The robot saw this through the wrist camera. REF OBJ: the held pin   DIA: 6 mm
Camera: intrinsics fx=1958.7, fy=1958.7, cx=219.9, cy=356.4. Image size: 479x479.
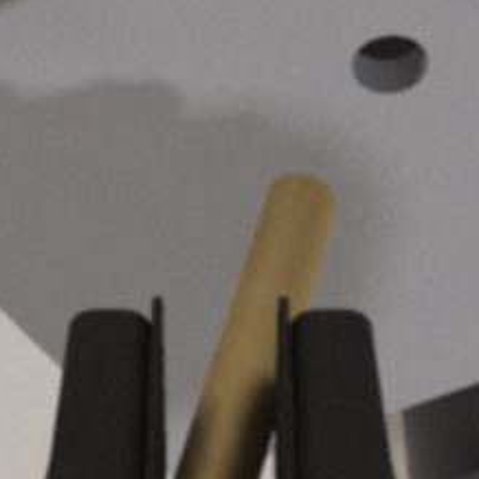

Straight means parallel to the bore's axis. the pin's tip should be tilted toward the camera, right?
yes

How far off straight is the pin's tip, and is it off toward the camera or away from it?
10°, away from the camera

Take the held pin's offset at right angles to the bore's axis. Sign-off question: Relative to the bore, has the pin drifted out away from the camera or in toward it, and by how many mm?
Out away from the camera, 4.4 mm

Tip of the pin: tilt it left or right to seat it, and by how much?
Left by 12°

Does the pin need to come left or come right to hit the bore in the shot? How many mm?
Right, 8.3 mm

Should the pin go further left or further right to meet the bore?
right

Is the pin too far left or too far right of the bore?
left
